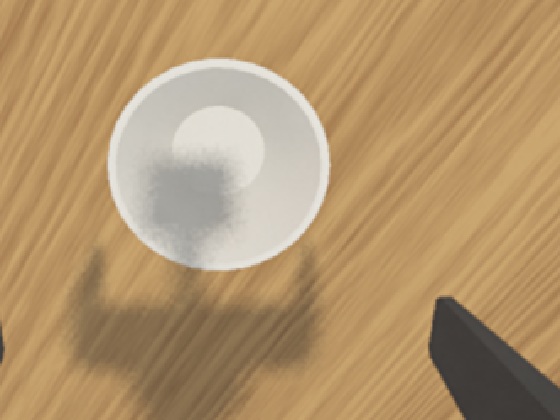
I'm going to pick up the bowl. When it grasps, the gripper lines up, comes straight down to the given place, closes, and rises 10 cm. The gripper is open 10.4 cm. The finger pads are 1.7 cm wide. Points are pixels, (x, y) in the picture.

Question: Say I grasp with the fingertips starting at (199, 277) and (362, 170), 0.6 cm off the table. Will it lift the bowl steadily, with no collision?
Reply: No.
